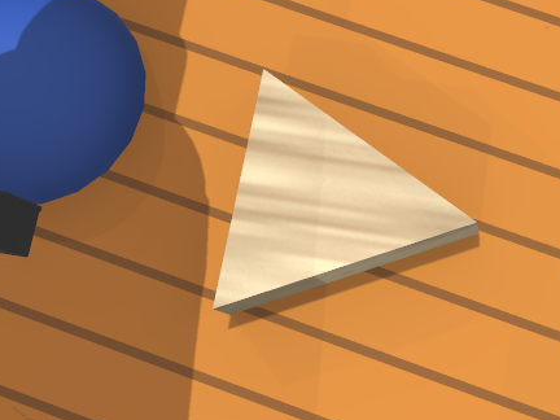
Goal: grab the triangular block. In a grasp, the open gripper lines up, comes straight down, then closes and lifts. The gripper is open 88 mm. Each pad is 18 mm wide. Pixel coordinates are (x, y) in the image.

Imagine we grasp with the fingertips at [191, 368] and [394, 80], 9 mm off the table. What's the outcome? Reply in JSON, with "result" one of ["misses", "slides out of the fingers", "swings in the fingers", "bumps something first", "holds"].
{"result": "holds"}
